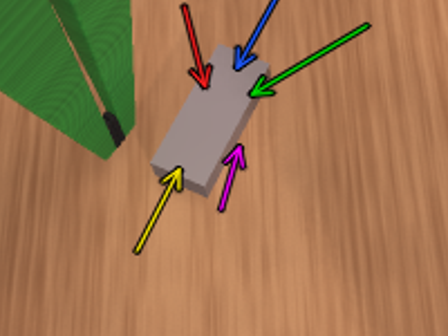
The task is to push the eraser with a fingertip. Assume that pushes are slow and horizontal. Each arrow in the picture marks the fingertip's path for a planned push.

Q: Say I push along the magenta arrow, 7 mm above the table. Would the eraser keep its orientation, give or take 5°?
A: Yes
